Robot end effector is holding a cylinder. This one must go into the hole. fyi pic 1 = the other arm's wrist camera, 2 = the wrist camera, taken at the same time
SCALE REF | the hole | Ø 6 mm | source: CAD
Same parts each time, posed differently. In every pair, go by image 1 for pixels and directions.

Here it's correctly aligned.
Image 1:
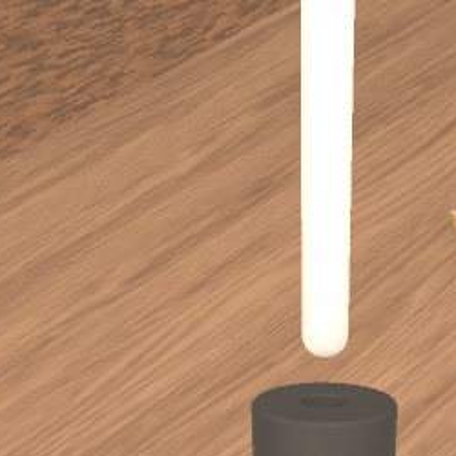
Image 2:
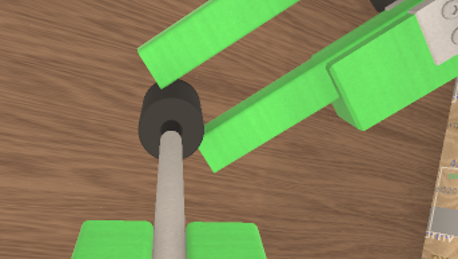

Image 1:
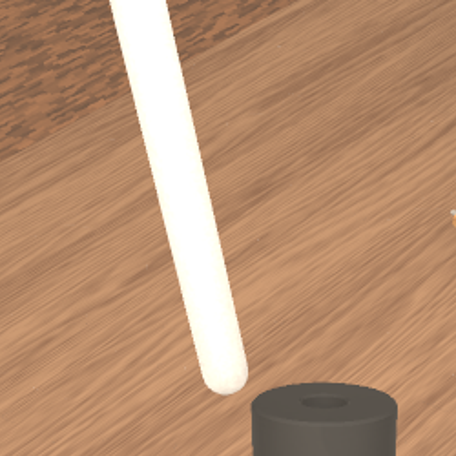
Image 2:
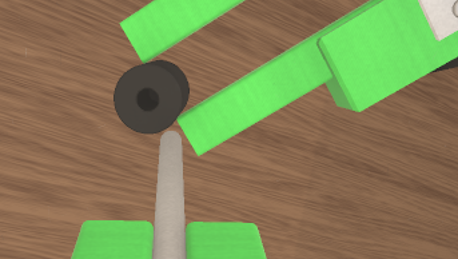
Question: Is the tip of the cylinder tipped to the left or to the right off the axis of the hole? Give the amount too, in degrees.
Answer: Right, 11°
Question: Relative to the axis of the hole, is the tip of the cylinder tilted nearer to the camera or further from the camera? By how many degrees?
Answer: 0°

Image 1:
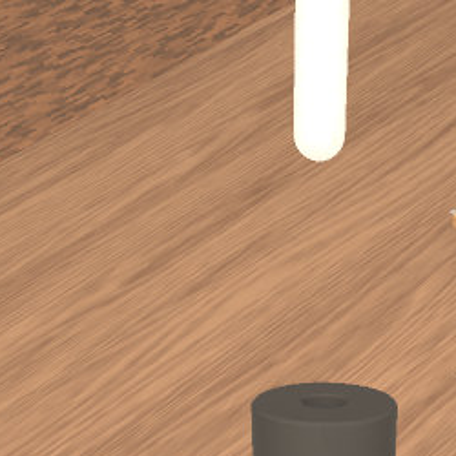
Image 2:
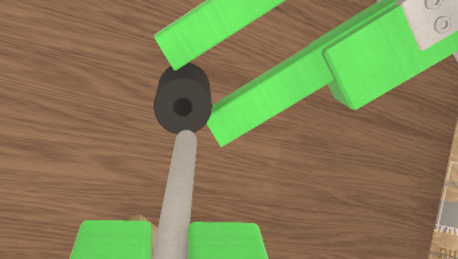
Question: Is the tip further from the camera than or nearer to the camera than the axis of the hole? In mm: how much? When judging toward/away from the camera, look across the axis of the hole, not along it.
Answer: Nearer, 1 mm
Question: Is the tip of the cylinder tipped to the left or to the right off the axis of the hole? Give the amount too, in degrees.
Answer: Left, 1°
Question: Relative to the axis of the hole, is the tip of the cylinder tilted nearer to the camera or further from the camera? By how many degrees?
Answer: Nearer, 2°

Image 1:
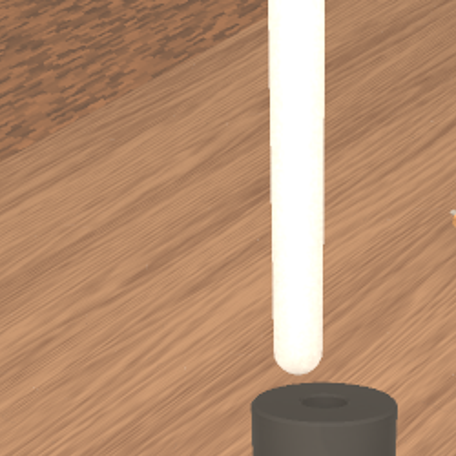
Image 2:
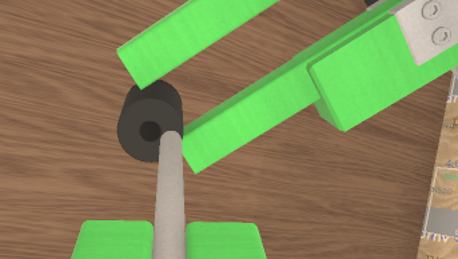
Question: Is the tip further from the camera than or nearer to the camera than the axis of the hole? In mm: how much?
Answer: Nearer, 5 mm
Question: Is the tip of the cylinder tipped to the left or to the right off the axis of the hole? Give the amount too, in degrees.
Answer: 0°
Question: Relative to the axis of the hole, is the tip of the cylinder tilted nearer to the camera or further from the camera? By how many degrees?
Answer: 0°
